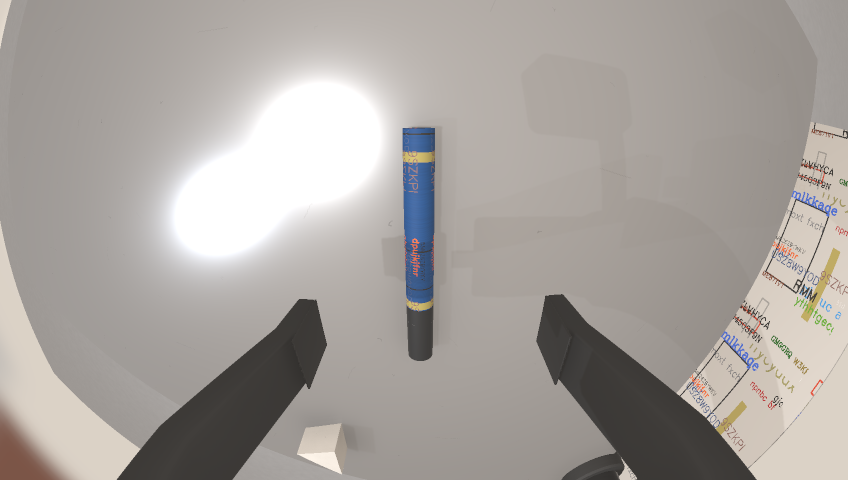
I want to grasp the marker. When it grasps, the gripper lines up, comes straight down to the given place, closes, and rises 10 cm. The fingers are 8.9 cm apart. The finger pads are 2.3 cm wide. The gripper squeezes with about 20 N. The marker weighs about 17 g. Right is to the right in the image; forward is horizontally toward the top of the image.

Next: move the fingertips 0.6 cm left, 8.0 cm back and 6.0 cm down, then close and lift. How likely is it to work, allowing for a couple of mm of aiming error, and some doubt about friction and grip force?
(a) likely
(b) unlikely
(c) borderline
c
